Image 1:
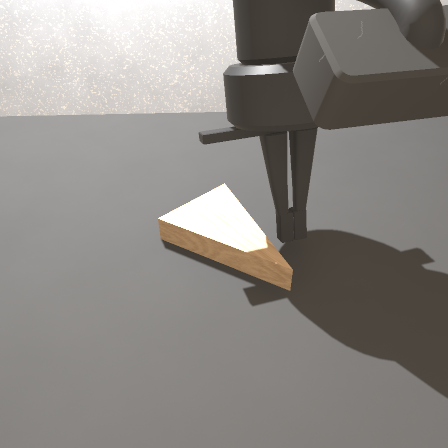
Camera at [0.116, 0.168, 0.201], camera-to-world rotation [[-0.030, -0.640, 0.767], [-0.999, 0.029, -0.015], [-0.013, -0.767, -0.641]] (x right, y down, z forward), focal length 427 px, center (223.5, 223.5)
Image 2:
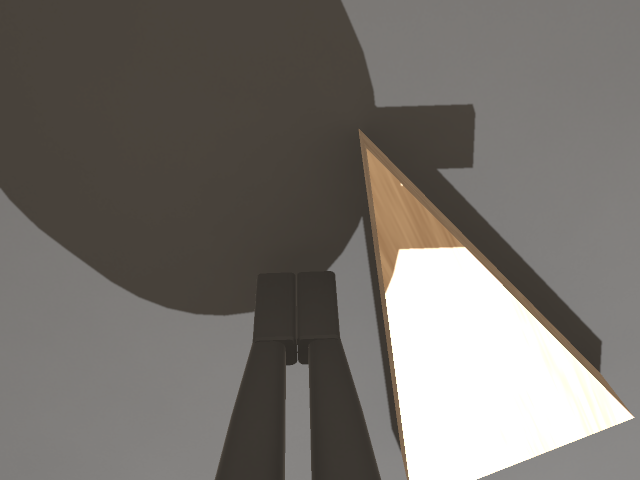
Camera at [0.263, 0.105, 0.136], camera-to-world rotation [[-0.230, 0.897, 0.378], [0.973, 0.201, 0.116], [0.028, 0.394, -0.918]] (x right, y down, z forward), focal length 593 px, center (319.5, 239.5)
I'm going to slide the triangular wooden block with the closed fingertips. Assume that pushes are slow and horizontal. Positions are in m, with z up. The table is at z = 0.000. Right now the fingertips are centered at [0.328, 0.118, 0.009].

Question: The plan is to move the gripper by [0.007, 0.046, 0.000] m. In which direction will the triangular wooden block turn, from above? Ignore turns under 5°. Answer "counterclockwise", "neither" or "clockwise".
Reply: clockwise
